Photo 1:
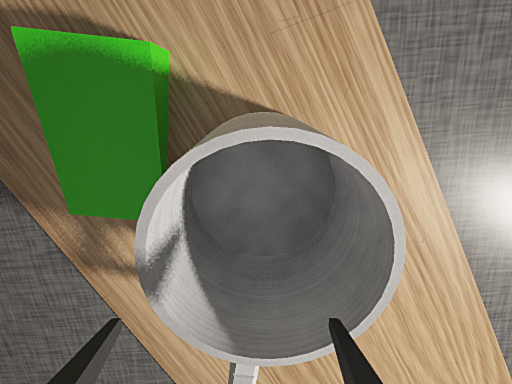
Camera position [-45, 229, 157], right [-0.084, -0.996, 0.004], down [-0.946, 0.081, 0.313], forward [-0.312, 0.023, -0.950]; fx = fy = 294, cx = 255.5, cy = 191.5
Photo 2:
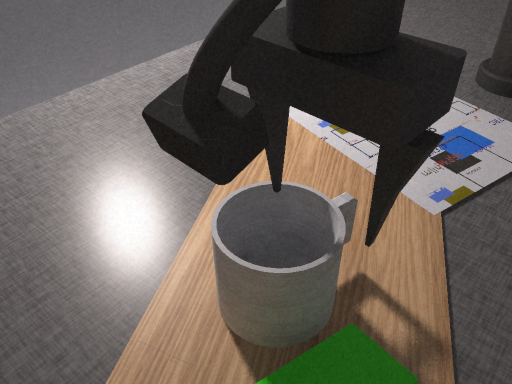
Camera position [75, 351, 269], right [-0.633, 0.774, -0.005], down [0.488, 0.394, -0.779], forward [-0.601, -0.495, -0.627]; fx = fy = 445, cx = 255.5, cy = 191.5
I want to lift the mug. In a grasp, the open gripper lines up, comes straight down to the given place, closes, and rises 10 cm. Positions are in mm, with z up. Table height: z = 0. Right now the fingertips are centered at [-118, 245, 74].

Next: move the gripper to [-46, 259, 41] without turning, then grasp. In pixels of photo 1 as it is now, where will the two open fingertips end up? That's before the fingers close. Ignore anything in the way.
[79, 104] and [269, 105]

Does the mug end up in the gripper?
No
